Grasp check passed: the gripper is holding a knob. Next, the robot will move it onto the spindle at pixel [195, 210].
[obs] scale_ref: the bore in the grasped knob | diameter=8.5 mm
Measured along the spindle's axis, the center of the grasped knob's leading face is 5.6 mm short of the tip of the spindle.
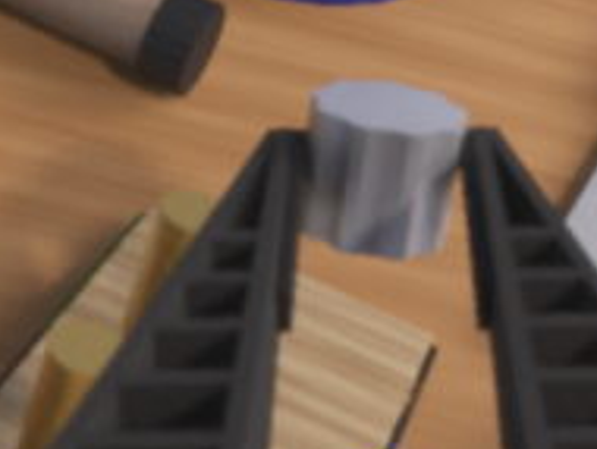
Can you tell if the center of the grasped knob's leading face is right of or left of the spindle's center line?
Right
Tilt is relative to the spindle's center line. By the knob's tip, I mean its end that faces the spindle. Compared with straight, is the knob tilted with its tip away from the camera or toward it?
It's tilted with its tip toward the camera.
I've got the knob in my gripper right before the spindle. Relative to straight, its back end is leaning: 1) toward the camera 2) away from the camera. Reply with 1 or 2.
2
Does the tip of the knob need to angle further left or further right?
Further left
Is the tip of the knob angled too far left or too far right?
Too far right
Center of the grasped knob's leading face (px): [371, 229]
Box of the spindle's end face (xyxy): [160, 189, 229, 233]
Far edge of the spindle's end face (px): [203, 193]
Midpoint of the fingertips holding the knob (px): [382, 146]
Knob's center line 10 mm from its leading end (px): [383, 149]
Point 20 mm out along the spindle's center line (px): [243, 69]
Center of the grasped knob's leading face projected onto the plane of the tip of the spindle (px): [356, 265]
